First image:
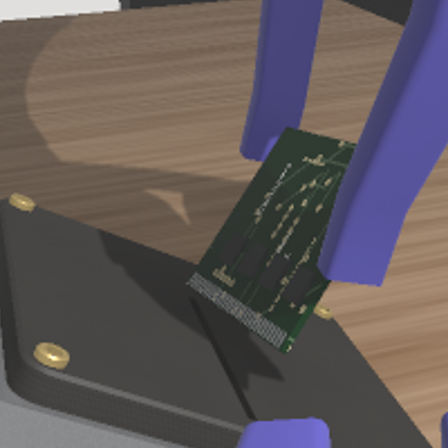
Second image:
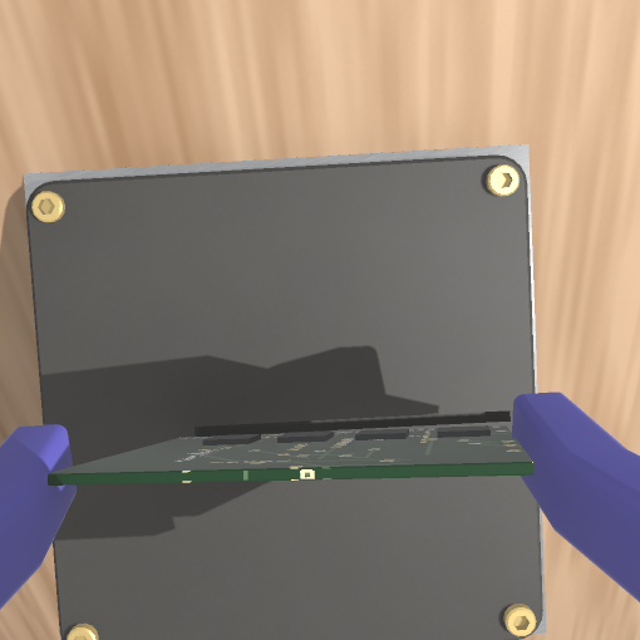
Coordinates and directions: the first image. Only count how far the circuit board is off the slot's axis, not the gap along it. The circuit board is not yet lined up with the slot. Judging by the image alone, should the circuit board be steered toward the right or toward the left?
Toward the right
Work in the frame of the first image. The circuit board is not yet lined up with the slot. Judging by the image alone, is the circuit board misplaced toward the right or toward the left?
Toward the left
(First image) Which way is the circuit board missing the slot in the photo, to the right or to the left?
It's missing it to the left.
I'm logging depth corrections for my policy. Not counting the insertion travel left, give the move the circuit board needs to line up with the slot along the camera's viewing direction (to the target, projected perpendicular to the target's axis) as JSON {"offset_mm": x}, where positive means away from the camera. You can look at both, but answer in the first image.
{"offset_mm": -3.4}
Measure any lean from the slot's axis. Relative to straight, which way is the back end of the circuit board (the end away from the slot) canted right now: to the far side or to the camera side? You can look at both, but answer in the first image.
Far side
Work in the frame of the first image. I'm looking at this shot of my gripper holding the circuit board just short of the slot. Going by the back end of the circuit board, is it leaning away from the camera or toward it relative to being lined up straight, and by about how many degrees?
Away from the camera, 14°
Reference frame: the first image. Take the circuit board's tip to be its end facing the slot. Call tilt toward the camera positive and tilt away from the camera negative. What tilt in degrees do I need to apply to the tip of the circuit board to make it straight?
-14°
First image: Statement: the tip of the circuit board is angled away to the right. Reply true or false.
false
